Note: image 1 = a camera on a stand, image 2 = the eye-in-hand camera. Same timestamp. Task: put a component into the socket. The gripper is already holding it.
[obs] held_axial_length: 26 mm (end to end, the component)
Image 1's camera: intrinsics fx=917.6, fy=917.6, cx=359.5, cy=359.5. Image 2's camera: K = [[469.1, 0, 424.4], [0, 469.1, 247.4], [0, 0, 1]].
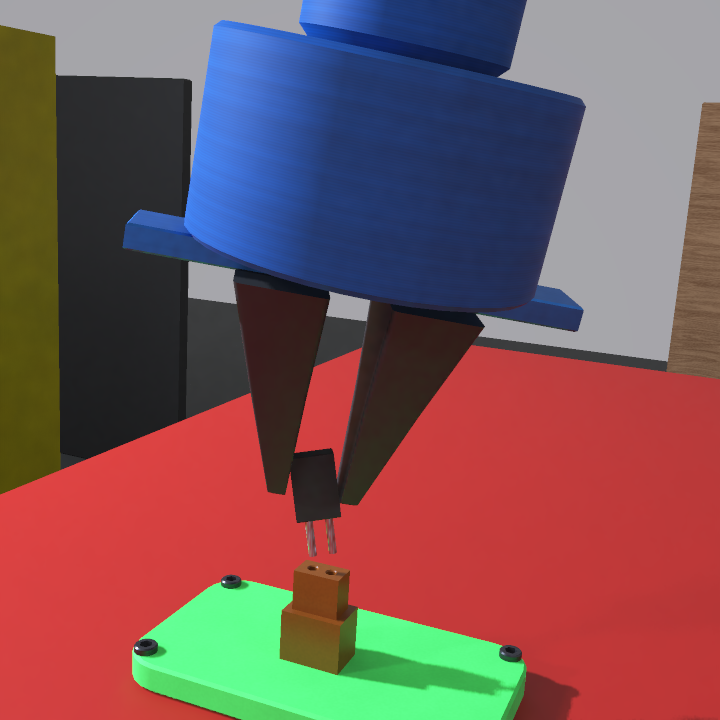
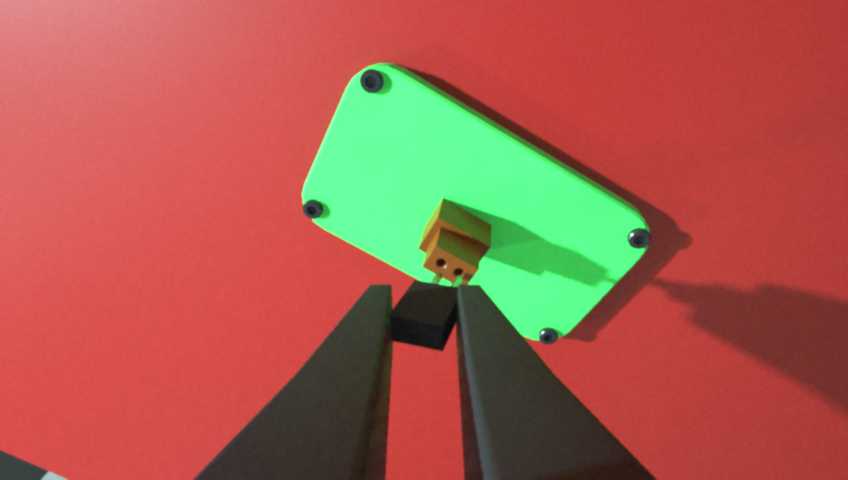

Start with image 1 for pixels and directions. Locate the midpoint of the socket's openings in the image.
(322, 570)

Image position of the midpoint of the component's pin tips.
(323, 554)

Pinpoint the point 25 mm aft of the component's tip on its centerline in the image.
(311, 457)

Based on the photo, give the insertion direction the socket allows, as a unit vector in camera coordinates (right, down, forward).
[-0.06, 0.98, 0.21]

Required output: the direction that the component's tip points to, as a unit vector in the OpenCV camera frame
[0.11, 0.99, 0.11]

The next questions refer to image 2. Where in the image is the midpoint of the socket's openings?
(450, 268)

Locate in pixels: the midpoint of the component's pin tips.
(448, 277)

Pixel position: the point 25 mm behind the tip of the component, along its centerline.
(417, 330)

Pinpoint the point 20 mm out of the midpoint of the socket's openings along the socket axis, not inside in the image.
(441, 316)

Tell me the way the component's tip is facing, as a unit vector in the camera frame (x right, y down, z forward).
[0.29, -0.36, 0.89]

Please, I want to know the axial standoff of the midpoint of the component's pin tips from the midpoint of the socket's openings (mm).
4.4 mm

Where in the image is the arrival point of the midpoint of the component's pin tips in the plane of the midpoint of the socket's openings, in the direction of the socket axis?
(450, 268)

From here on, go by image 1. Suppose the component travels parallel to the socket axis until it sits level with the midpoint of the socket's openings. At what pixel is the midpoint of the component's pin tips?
(322, 570)

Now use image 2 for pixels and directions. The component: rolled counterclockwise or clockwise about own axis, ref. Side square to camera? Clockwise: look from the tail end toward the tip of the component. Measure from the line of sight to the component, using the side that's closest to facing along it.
Counterclockwise

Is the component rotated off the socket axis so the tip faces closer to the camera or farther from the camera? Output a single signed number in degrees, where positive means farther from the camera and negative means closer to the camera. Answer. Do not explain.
5.7

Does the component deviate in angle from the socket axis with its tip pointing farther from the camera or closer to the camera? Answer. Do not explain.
Farther

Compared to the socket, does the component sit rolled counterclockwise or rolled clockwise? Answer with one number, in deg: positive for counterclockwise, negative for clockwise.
28.1

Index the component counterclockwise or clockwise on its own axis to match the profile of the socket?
Clockwise
